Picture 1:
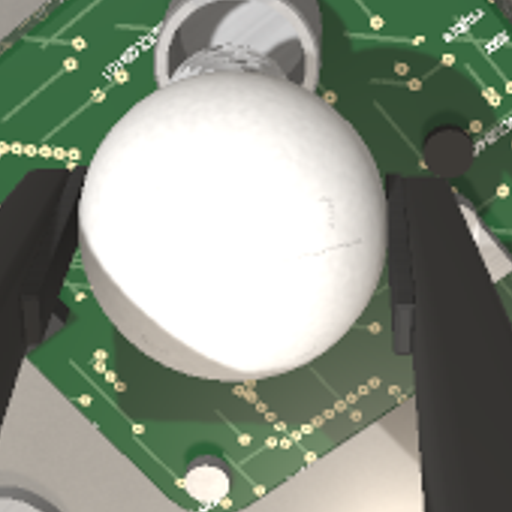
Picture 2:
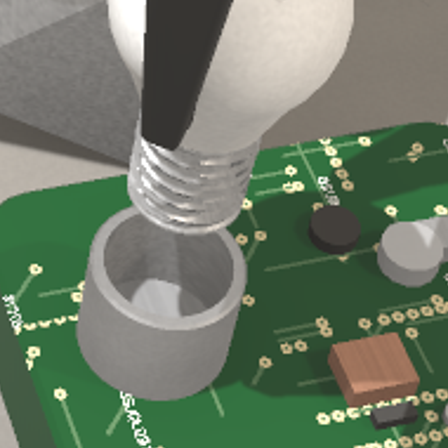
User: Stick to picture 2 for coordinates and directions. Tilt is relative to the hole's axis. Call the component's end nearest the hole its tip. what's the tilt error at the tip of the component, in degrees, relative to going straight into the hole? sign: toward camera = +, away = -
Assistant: +5°

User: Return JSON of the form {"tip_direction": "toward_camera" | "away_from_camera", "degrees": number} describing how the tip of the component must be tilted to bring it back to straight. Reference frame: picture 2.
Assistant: {"tip_direction": "away_from_camera", "degrees": 5}

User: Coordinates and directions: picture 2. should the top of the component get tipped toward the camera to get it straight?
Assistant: yes
